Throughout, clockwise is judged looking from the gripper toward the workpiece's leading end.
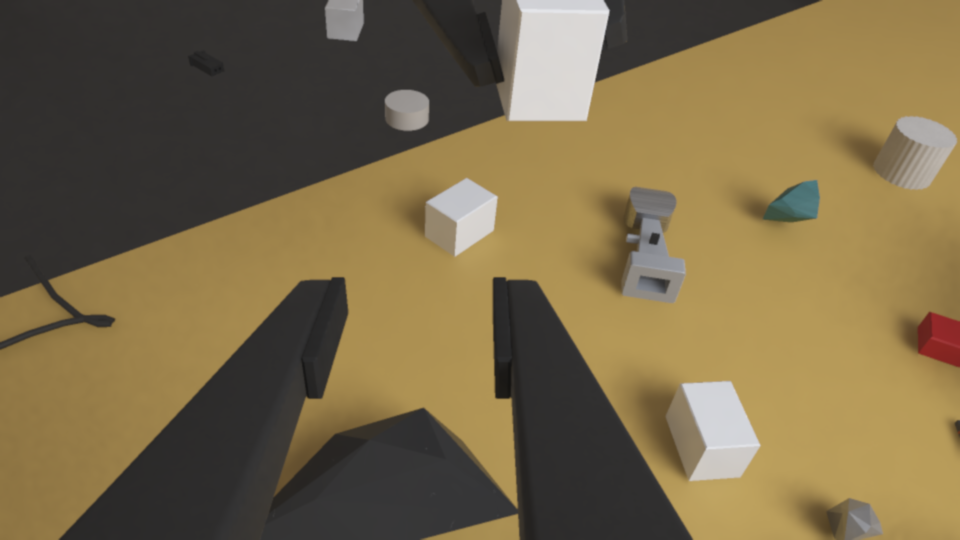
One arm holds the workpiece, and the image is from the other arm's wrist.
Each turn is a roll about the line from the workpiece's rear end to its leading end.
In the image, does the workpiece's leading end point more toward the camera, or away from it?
toward
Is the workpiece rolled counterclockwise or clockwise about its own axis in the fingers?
counterclockwise
